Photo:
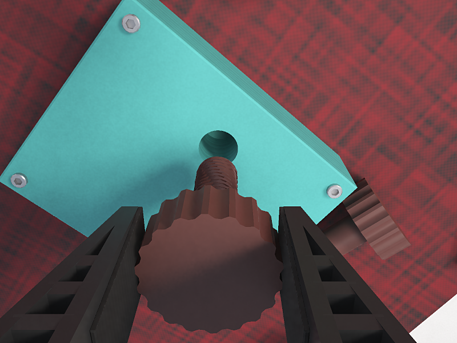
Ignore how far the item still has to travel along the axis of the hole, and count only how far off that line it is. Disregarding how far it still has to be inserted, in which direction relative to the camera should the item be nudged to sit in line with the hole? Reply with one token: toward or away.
toward

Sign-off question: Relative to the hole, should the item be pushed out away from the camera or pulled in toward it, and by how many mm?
In toward the camera, 3.2 mm

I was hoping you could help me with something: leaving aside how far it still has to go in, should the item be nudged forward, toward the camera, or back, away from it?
forward
